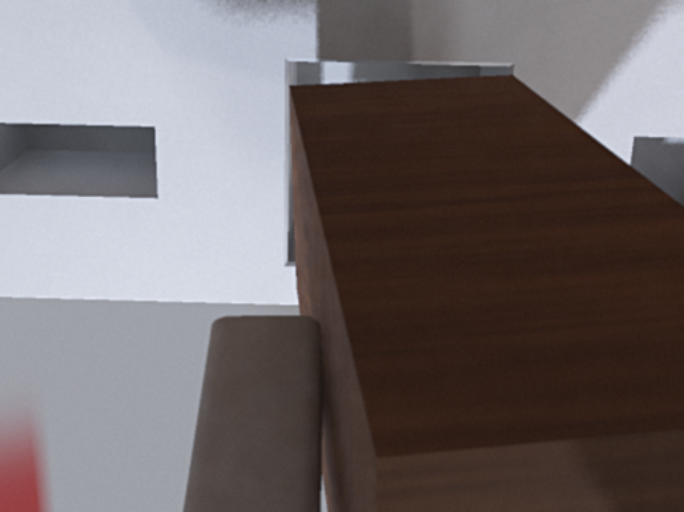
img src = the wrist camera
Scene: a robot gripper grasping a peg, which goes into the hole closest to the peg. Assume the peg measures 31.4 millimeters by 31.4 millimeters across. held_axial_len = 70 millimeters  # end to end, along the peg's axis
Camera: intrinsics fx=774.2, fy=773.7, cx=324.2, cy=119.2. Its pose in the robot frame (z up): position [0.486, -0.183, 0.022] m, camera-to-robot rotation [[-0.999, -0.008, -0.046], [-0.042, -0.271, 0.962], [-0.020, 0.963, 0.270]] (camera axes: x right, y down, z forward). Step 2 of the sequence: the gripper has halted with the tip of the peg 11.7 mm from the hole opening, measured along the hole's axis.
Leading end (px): [401, 184]
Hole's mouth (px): [394, 168]
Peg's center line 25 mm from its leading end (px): [445, 270]
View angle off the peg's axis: 26 degrees
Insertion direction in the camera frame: [0.02, -0.27, 0.96]
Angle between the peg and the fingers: 20 degrees
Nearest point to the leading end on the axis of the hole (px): [399, 195]
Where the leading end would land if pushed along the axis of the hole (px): [395, 158]
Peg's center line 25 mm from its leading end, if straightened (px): [417, 261]

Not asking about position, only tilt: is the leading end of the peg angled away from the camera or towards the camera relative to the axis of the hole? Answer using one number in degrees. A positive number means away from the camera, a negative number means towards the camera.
-4

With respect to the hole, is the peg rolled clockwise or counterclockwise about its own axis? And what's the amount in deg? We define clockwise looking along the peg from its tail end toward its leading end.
2 degrees counterclockwise

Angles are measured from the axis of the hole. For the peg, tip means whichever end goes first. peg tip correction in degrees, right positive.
6

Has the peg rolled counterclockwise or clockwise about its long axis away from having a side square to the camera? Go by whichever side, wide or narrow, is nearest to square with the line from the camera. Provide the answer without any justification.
Clockwise

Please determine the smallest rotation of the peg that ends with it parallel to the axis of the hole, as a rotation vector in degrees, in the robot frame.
[3, 0, 7]

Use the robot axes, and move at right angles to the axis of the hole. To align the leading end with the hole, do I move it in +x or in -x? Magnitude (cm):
0.0 cm

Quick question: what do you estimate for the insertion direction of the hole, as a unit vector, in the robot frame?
[-0.06, 1.00, 0.00]

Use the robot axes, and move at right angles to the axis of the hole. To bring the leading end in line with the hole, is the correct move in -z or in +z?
+z

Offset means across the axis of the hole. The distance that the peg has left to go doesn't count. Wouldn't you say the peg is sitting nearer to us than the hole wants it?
Yes

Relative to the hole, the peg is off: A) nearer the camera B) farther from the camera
A

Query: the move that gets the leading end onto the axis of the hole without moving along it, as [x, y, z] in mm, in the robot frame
[0.1, 0.0, 1.7]
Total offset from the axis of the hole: 0.2 cm
